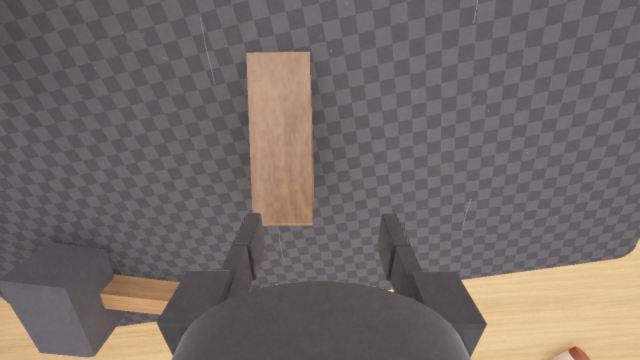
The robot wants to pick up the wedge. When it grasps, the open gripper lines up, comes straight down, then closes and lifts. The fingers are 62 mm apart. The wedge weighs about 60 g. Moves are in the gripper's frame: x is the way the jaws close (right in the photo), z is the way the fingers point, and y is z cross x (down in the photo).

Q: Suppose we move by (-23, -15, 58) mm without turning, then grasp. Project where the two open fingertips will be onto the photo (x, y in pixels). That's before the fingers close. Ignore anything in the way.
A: (245, 161) and (332, 161)

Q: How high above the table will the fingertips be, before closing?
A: 15 mm

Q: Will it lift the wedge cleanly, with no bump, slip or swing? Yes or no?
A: Yes
